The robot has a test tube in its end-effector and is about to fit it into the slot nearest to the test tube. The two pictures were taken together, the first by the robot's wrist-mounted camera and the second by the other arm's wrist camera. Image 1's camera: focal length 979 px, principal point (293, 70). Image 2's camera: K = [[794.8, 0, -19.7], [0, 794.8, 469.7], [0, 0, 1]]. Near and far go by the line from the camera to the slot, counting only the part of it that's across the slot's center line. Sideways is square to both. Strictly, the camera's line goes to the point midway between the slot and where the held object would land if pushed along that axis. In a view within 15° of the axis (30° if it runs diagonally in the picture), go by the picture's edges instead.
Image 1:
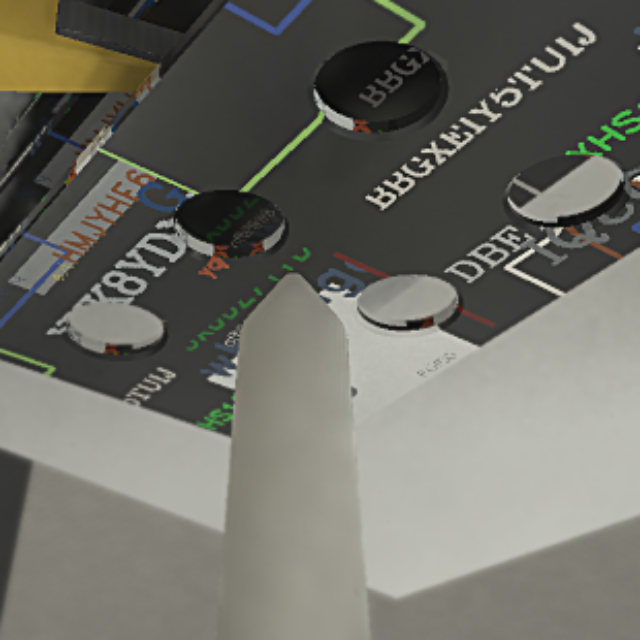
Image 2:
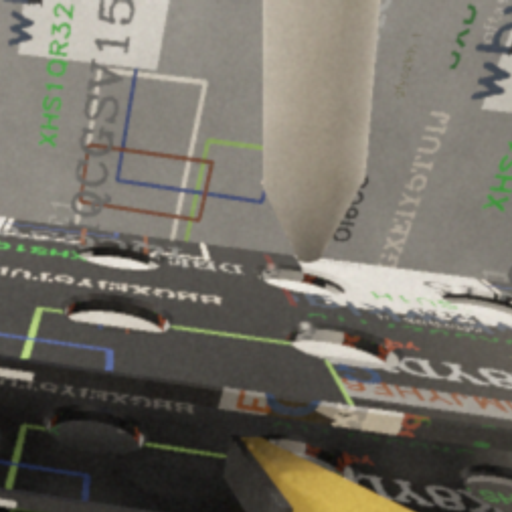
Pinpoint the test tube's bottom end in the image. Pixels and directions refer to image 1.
(293, 283)
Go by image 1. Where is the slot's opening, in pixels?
(228, 229)
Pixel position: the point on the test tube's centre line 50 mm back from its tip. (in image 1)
(293, 606)
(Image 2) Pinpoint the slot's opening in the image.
(343, 344)
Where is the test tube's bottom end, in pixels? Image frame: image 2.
(309, 257)
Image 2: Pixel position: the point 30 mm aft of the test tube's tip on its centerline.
(318, 49)
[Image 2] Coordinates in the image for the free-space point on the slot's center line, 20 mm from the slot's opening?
(388, 211)
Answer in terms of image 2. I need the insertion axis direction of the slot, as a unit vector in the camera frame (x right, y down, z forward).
[-0.09, 0.85, 0.51]
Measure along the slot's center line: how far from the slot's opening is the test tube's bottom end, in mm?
10.7 mm
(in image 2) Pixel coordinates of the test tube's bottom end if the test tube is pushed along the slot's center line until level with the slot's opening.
(289, 322)
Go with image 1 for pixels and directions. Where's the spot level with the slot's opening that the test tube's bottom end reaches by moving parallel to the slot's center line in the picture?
(293, 222)
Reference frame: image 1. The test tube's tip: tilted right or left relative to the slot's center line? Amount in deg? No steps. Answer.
right, 1°
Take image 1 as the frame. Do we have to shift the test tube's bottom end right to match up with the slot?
no
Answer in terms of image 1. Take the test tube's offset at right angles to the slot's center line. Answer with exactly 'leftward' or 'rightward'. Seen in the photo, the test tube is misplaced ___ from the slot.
rightward
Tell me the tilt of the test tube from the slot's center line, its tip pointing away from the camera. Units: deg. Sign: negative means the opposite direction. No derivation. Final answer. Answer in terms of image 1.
20
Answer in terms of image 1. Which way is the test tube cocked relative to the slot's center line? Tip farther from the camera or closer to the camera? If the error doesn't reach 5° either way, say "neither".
farther
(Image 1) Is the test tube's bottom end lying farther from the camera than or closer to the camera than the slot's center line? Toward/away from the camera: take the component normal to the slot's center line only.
closer
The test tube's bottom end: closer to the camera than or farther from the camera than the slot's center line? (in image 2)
farther
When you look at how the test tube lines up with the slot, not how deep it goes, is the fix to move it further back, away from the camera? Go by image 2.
No
